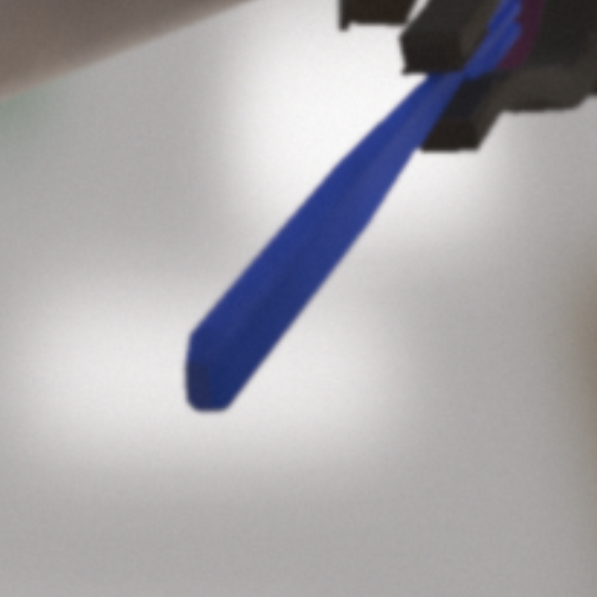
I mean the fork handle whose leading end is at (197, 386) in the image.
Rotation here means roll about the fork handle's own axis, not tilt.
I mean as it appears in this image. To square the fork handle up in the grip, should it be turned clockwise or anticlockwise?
anticlockwise
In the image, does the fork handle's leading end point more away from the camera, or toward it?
toward
